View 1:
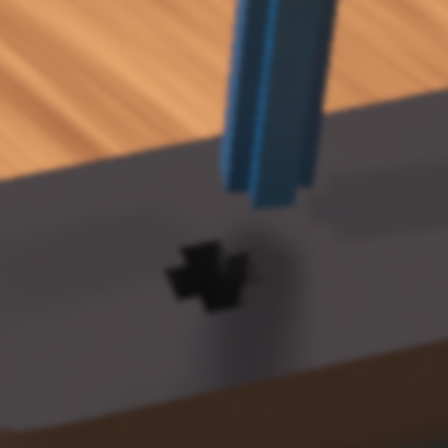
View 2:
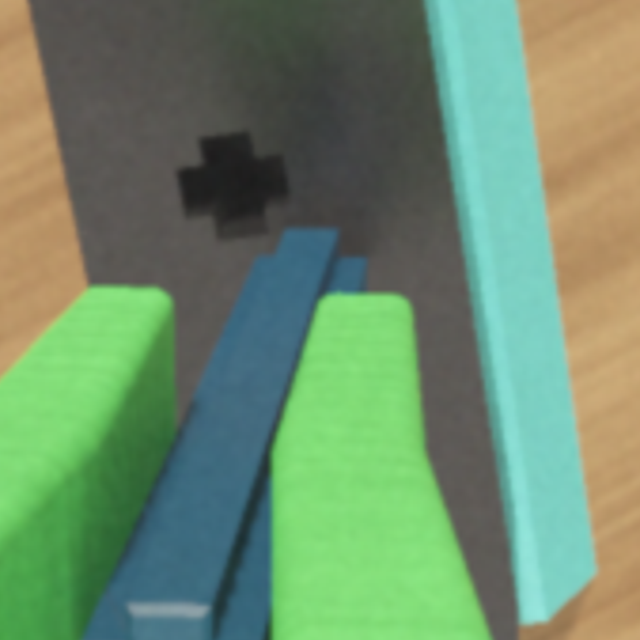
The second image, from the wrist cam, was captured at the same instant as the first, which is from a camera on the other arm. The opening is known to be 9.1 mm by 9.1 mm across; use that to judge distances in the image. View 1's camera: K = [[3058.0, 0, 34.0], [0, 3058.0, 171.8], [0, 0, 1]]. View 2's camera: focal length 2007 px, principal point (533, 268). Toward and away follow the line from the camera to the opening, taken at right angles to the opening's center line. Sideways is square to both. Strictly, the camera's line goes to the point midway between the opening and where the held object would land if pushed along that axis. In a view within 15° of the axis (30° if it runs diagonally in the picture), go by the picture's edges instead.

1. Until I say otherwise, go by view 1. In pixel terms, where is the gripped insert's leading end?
(265, 177)
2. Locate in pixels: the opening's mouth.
(213, 276)
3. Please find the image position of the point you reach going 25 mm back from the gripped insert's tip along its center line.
(286, 4)
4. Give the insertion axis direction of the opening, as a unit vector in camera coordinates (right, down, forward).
[-0.01, 0.67, 0.74]
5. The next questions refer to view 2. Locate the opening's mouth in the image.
(233, 186)
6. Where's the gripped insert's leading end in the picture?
(312, 280)
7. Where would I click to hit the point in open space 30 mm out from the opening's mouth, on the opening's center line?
(181, 294)
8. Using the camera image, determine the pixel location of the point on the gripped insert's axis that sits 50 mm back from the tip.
(222, 537)
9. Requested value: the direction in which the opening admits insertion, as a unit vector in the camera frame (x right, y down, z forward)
[-0.02, -0.29, 0.96]
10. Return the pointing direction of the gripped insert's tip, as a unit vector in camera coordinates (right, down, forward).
[0.00, -0.29, 0.96]
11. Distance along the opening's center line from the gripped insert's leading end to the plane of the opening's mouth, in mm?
6.3 mm
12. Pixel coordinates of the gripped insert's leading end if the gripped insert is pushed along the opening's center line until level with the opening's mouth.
(318, 258)
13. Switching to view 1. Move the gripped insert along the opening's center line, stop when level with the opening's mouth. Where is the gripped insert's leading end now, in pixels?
(261, 218)
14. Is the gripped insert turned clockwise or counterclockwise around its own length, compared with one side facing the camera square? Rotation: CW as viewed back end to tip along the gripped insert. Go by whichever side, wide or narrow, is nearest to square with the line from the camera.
Counterclockwise
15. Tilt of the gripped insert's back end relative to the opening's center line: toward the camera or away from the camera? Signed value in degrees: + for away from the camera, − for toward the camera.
-1
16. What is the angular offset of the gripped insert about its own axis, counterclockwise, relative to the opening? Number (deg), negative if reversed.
-9
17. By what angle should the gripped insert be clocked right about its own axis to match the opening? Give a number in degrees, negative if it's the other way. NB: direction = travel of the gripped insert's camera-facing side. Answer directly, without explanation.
9
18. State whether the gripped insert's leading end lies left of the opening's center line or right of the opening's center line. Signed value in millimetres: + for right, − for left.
4.3
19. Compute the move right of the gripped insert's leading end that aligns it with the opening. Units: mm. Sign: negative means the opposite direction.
-4.3
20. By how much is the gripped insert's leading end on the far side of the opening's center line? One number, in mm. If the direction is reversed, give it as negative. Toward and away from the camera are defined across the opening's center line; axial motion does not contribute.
8.3
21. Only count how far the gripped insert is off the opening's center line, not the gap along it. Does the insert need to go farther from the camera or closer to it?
Closer to the camera, by 8.3 mm.
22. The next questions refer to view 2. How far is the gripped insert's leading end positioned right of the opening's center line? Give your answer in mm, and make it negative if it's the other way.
8.8
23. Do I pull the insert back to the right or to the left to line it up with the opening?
left
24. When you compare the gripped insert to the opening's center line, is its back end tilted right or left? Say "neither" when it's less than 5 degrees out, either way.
neither
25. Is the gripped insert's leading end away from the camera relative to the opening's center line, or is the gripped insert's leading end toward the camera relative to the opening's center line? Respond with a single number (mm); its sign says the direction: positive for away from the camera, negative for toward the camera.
3.3
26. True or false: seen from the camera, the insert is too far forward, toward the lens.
False
